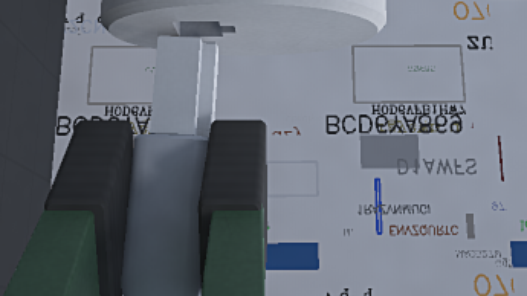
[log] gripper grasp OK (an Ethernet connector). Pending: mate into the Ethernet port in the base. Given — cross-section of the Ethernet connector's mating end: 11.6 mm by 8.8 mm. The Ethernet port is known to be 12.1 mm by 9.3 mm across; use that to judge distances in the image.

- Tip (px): (183, 44)
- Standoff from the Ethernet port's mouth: 2 mm
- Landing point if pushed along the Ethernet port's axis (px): (183, 32)

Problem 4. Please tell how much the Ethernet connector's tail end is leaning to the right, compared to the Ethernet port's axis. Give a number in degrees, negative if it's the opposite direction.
-2

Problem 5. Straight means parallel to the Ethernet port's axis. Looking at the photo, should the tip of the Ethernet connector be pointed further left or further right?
It should be pointed further left.

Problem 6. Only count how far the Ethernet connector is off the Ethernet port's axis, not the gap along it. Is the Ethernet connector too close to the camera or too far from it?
Too far

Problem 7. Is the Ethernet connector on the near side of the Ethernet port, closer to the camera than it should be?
No
